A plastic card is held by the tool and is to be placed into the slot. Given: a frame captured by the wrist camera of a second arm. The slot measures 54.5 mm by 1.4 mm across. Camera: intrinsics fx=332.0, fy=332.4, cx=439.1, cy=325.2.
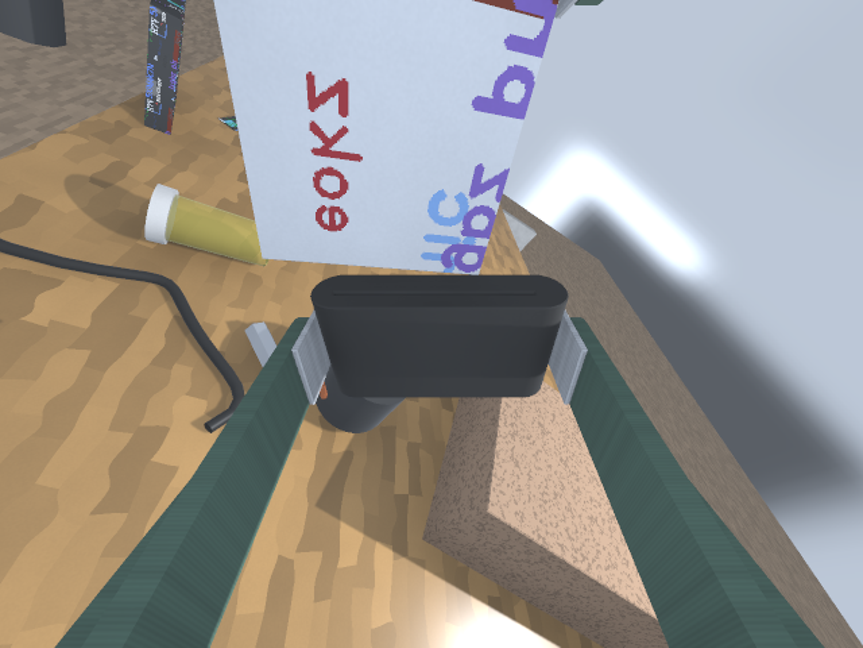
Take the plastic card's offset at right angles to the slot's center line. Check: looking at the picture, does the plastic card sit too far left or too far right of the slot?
Too far left

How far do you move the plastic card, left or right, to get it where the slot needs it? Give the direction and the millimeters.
14.1 mm right

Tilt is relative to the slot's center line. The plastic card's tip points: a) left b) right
a

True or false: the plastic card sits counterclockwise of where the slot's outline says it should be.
True.

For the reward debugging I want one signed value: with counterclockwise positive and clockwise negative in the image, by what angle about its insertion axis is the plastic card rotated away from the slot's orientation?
8°

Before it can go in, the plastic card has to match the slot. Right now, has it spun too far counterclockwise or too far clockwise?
counterclockwise

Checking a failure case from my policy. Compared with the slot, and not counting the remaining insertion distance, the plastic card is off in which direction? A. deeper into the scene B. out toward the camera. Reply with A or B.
A

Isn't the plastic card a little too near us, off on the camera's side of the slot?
No
